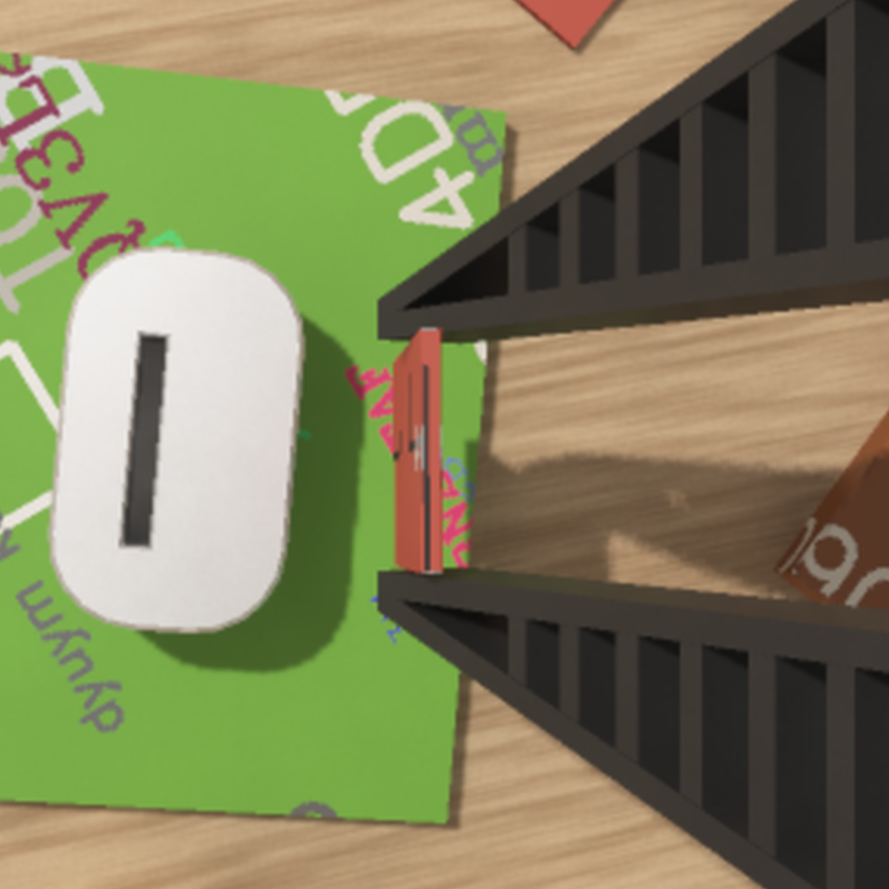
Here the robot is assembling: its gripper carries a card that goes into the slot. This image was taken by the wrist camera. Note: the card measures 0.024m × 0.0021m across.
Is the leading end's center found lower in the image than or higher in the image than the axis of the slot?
Lower
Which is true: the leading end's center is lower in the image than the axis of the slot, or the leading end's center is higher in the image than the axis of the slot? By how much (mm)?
Lower, 2.7 mm
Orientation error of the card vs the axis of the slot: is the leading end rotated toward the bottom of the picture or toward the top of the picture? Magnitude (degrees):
Down, 3°
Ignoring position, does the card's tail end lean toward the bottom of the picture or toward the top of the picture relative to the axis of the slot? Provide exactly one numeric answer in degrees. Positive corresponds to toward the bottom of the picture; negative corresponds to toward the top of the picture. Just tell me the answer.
-3
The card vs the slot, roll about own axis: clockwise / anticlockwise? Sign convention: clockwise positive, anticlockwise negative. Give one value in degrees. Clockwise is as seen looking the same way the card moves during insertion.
-5
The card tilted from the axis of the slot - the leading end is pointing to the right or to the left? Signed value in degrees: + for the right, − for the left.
1
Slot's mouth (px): (144,440)
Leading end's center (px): (402,463)
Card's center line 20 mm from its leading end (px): (419,456)
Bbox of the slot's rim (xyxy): [122, 334, 167, 547]
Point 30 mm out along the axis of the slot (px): (129,438)
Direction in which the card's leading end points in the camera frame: [-0.13, 0.04, 0.99]
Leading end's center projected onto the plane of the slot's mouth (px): (397,463)
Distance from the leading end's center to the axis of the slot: 30.2 mm
